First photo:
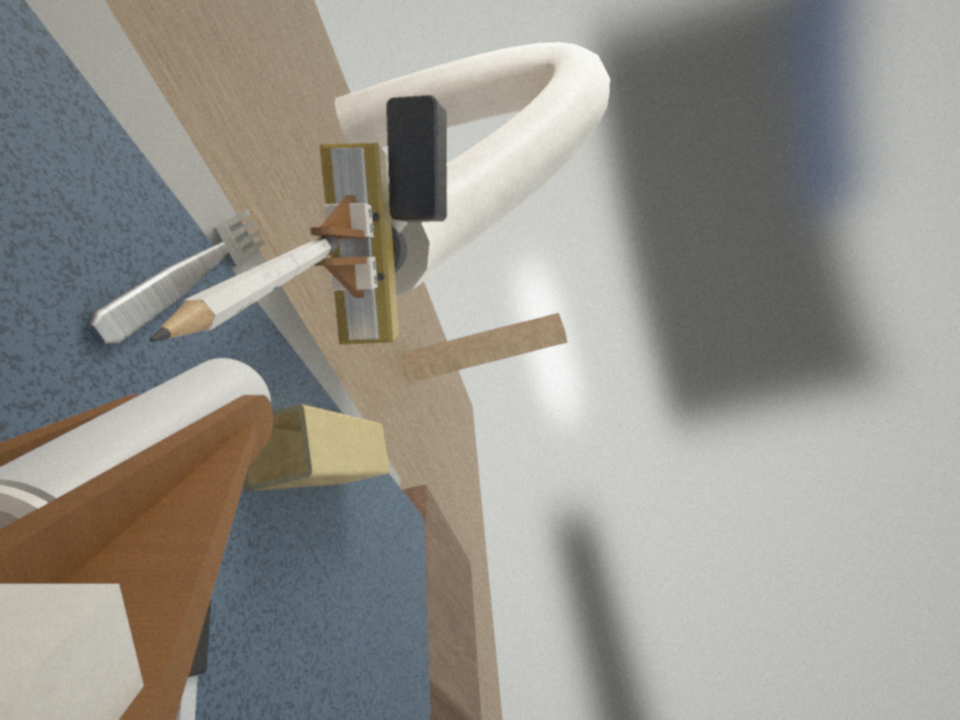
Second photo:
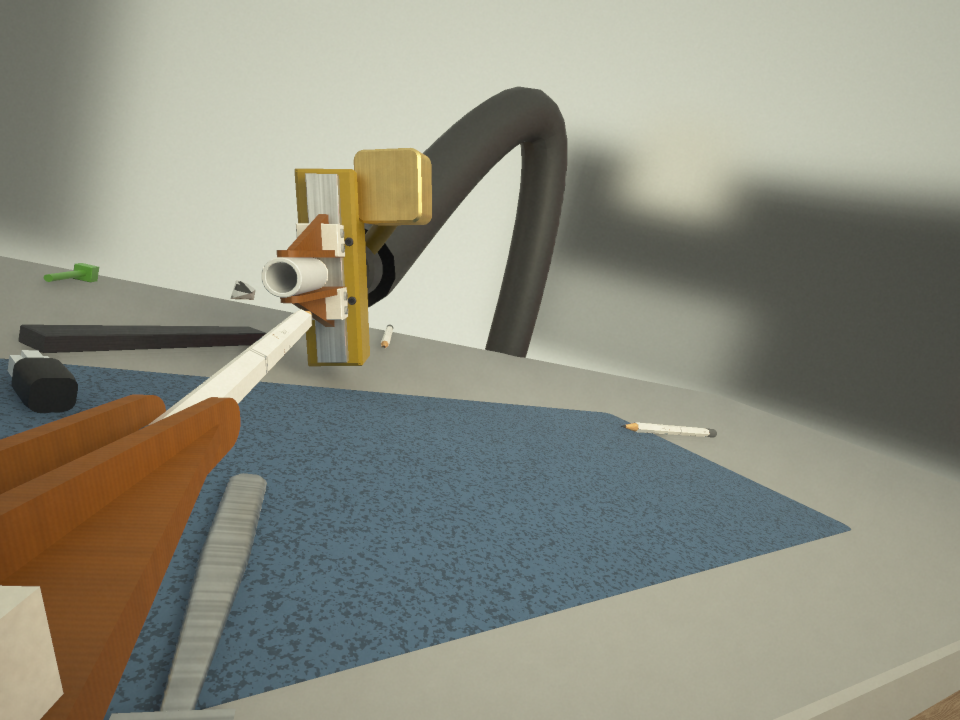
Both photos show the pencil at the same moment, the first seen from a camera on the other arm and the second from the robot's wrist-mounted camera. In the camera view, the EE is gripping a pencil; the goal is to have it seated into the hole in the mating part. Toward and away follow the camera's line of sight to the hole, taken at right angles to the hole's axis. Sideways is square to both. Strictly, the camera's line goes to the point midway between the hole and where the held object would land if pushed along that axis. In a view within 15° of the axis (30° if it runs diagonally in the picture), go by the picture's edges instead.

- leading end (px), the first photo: x=151, y=340
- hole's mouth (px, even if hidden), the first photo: x=229, y=398
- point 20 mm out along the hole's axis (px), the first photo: x=271, y=368
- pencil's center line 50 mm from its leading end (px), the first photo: x=251, y=285
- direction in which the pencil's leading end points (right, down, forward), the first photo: [0.05, 0.35, -0.94]
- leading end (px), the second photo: x=310, y=312
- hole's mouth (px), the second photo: x=281, y=277
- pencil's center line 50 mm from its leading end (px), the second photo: x=281, y=337
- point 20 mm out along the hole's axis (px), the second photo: x=263, y=280
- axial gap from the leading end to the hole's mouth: 0.0018 m
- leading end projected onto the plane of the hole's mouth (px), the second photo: x=311, y=311
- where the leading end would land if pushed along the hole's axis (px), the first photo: x=145, y=342
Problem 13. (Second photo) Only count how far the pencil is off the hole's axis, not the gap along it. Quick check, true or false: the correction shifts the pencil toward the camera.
False
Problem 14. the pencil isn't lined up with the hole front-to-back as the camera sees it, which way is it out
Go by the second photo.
forward, toward the camera
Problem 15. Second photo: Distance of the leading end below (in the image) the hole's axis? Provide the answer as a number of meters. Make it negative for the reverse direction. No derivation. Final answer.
0.0166
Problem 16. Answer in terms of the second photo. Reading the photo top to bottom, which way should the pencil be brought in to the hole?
Toward the top
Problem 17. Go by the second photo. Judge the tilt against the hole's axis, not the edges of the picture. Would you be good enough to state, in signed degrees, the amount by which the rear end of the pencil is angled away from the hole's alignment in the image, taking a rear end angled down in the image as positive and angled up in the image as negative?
+4°
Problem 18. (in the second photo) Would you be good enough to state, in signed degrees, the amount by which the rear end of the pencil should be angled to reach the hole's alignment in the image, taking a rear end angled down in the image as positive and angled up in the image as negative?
-4°
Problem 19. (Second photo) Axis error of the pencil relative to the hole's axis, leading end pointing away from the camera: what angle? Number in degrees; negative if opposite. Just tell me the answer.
4
